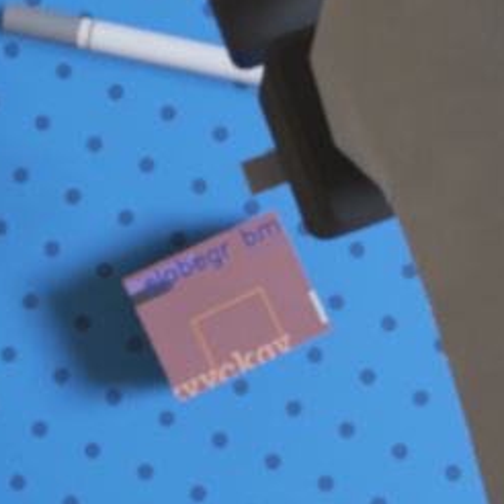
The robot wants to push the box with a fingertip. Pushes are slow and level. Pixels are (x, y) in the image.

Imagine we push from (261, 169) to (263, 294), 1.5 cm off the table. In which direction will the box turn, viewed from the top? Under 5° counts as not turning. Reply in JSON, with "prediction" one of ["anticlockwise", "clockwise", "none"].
{"prediction": "clockwise"}
